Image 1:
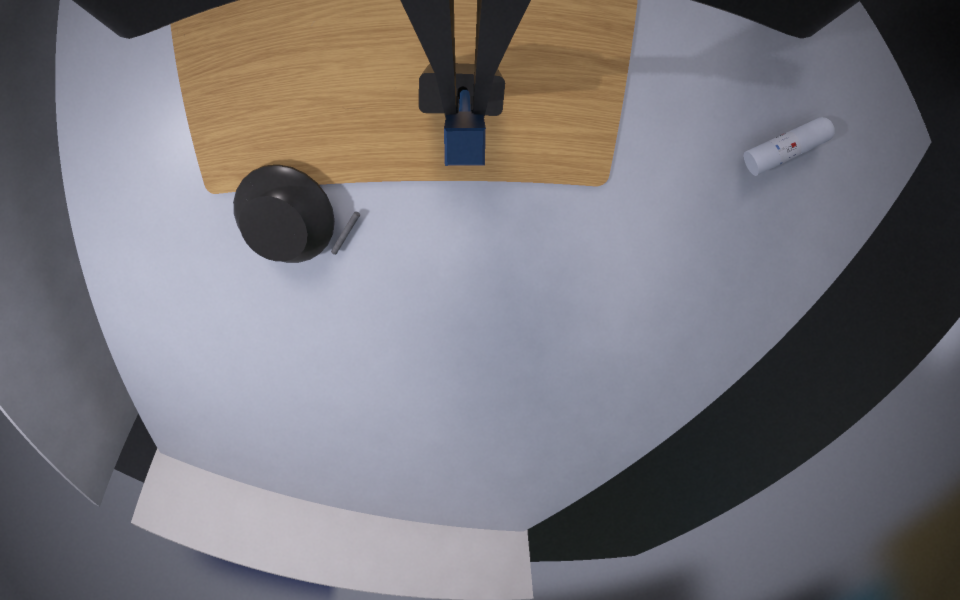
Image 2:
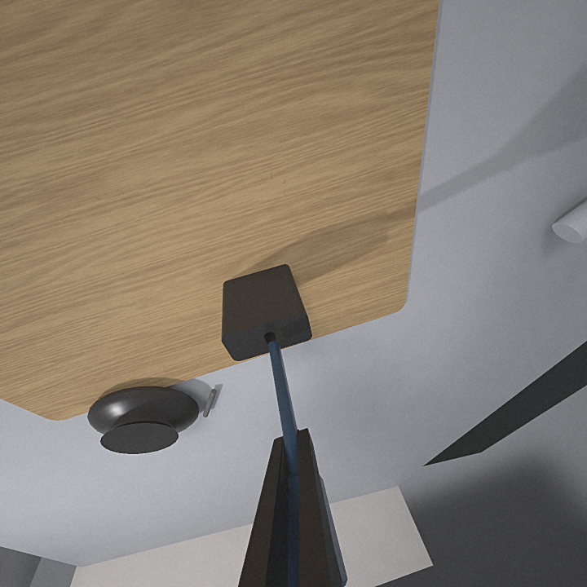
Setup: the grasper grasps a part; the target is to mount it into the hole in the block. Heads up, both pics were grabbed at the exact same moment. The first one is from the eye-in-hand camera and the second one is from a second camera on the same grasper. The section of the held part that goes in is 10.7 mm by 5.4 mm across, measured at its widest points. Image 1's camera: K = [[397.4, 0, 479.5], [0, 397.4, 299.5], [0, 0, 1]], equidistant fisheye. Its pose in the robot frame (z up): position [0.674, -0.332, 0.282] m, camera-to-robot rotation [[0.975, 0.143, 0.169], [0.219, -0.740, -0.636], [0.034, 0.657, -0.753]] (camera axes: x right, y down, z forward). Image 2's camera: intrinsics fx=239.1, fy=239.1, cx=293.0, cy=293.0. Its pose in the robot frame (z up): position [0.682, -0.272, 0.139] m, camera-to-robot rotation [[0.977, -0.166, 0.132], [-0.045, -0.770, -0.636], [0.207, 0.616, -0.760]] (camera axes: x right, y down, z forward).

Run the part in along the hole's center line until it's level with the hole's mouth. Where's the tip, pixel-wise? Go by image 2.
[273, 338]
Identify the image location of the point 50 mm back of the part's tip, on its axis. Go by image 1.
[464, 121]
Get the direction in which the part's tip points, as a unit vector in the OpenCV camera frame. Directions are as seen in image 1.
[-0.03, -0.66, 0.75]
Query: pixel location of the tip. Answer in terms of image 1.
[464, 98]
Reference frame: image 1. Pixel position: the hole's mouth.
[462, 95]
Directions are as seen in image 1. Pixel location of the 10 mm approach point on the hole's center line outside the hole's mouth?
[462, 99]
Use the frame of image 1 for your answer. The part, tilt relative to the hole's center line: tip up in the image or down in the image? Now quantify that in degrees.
0 degrees
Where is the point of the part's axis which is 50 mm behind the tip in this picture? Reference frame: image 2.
[293, 446]
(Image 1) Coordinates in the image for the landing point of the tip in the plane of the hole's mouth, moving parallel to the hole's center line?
[464, 96]
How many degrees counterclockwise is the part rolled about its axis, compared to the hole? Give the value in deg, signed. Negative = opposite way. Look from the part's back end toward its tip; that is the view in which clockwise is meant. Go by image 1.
3
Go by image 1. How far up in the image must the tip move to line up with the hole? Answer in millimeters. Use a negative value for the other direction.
0.5
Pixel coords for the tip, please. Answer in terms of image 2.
[274, 347]
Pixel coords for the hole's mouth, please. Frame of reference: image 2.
[270, 338]
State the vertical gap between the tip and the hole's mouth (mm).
6.1 mm
